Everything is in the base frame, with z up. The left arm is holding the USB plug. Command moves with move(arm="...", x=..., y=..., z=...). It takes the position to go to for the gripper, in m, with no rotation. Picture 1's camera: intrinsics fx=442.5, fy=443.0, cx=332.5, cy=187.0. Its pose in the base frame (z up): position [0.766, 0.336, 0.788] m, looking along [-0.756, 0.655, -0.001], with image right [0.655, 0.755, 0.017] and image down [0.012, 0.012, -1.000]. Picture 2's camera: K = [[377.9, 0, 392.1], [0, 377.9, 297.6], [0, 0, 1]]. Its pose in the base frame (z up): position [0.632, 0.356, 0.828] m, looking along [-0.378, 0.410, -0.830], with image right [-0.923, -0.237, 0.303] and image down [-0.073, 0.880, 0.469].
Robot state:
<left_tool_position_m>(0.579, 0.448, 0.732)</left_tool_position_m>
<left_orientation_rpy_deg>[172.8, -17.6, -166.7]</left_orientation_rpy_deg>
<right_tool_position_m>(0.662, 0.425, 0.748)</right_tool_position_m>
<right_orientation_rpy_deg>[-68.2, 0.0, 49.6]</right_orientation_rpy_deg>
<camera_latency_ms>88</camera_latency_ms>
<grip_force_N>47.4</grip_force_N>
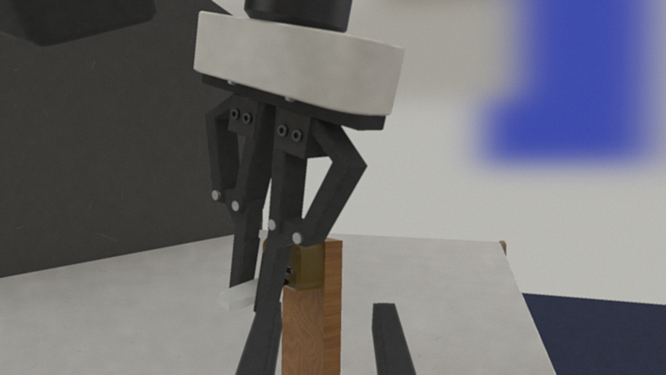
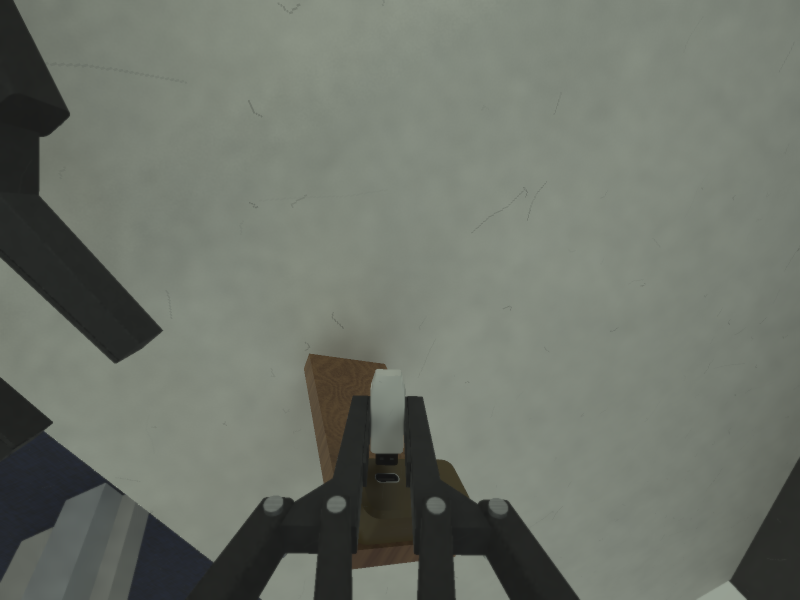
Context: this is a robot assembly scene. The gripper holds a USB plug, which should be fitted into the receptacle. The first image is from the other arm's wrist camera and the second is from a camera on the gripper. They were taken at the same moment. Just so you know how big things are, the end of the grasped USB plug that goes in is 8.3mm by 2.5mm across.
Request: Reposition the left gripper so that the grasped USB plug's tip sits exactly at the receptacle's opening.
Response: move(arm="left", x=0.580, y=0.450, z=0.737)
